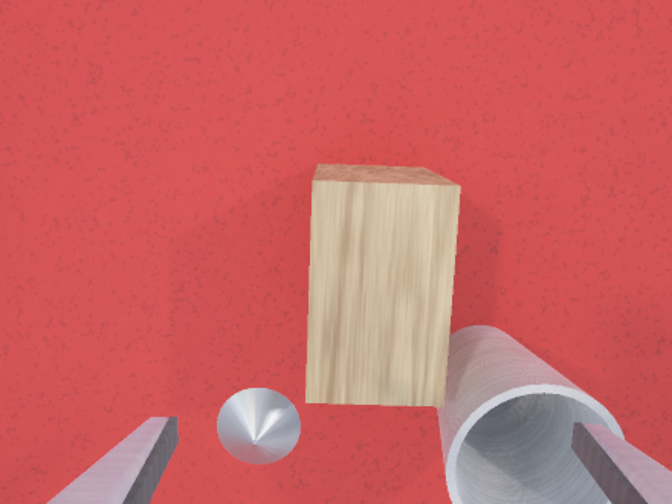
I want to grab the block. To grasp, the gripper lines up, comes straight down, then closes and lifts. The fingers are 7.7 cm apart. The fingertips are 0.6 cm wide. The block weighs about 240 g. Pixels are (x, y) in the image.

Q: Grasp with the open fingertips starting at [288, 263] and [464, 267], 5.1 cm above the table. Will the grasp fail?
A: No
